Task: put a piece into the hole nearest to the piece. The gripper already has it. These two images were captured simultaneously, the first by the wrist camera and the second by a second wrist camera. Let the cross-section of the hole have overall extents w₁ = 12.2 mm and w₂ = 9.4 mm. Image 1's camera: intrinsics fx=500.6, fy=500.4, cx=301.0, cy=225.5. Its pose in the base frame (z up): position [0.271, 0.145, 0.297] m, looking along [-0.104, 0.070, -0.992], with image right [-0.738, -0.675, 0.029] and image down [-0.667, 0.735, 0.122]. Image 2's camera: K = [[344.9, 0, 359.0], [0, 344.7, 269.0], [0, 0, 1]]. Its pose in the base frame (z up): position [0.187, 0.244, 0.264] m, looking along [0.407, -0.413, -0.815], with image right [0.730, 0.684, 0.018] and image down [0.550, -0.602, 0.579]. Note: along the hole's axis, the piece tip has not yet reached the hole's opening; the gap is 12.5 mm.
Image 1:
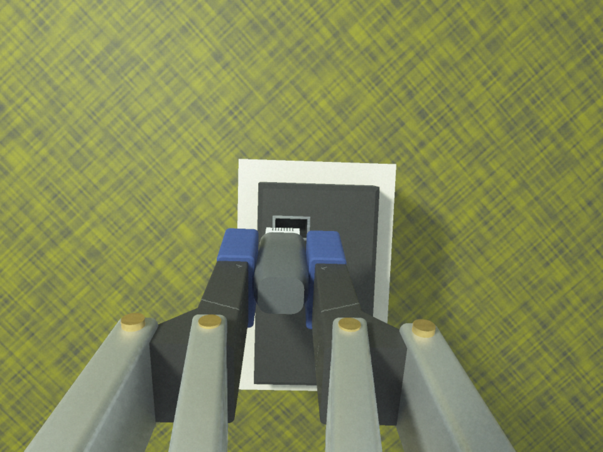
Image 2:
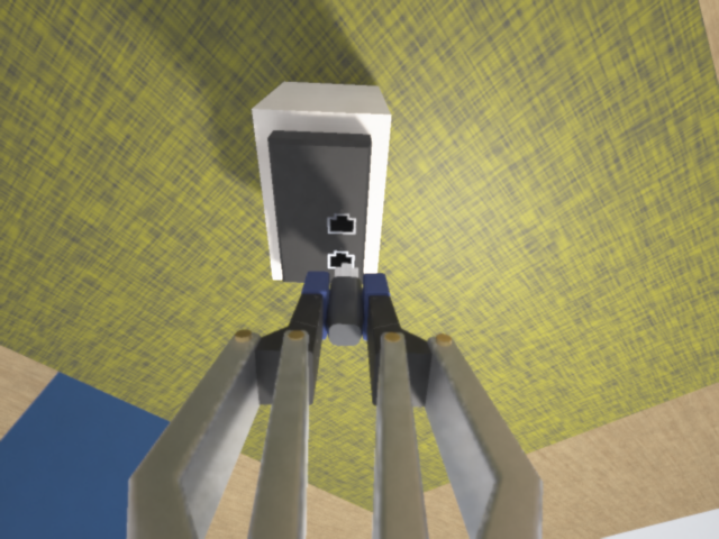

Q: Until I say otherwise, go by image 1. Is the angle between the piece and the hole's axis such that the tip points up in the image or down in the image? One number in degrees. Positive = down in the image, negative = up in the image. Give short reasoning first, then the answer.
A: Tip at (282, 236)
50 mm back along its center line: (280, 293)
If it were straight, that would be at (280, 264)
The difference has a component of 29.0 px down in the image
At about 3.8 px/mm, that's 29.0 / 3.8 = 7.6 mm
Its rear end leans asin(7.6 / 50) = 9° that way, so its tip points up in the image
=> -9
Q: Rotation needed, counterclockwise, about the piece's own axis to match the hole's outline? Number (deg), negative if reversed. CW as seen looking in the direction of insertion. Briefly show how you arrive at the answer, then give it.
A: Across its tip, its midline runs from (266, 236) to (298, 237)
Matched to the hole, that would run from (266, 236) to (298, 237)
So it's rolled about 0°
=> 0
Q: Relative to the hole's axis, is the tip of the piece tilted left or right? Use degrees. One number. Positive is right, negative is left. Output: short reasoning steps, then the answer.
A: Tip at (282, 236)
50 mm back along its center line: (280, 293)
If it were straight, that would be at (280, 264)
The difference has a component of 0.2 px left
At about 3.89 px/mm, that's 0.2 / 3.89 = 0.1 mm
Its rear end leans asin(0.1 / 50) = 0° that way
=> 0
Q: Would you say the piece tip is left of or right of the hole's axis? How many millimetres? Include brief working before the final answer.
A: Tip at (282, 236), hole at (291, 228)
Gap along the axis ≈ 12.5 mm
Pushed straight in, it lands at (282, 232)
Its miss has a component of 8.3 px left
Scale that way ≈ 2.63 px/mm
Offset = 8.3 / 2.63 = 3.2 mm
=> Left, 3.2 mm
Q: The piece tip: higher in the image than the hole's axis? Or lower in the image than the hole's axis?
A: Lower
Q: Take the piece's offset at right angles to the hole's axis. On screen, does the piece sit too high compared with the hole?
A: No
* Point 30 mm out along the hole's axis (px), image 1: (291, 239)
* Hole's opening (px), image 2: (341, 261)
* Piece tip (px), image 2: (346, 273)
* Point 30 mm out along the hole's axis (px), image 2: (339, 297)
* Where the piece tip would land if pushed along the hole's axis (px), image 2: (346, 259)
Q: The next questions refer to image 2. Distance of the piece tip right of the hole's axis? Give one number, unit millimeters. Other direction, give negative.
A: 3.1
